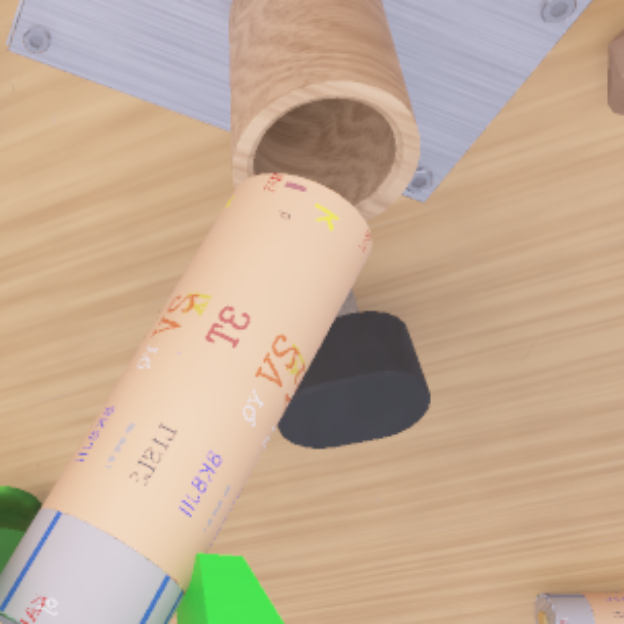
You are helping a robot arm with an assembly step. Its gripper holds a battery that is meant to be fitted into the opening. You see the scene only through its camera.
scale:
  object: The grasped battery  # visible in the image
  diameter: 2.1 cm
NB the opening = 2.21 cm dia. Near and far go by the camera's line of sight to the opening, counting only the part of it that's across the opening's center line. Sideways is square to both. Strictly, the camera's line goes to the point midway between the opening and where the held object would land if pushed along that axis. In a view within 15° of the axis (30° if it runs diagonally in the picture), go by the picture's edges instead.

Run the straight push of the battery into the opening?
Not yet. Swing the battery's rear end 29 degrees right and 13 degrees to the near side, pivoting on its tip. Move the battery 4.4 mm right and 6.3 mm to the far side. Then slide it straight in.
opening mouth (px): [323, 163]
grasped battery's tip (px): [300, 223]
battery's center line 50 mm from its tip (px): [131, 515]
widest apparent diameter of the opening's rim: 146 px
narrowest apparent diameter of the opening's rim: 113 px
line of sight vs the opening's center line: 34 degrees
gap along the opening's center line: 23.2 mm
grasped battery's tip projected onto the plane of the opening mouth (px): [291, 136]
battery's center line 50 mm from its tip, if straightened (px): [329, 505]
